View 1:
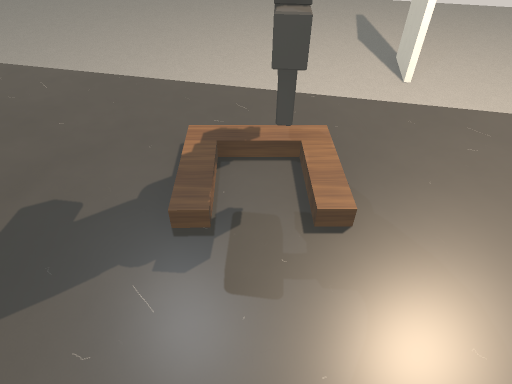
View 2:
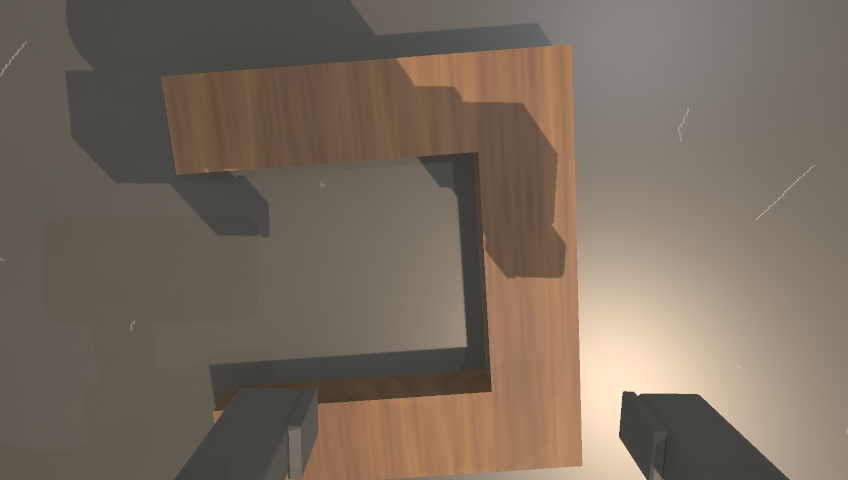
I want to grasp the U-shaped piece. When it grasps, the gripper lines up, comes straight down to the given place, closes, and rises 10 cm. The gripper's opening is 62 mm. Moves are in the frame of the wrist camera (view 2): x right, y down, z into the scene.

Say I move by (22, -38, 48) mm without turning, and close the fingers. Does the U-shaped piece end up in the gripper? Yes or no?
Yes

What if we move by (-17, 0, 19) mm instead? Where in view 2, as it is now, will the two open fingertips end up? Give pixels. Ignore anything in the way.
(261, 383) and (520, 387)

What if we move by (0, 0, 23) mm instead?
(336, 380) and (586, 384)

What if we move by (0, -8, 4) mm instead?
(321, 368) and (613, 372)

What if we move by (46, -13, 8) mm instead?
(532, 340) and (814, 344)
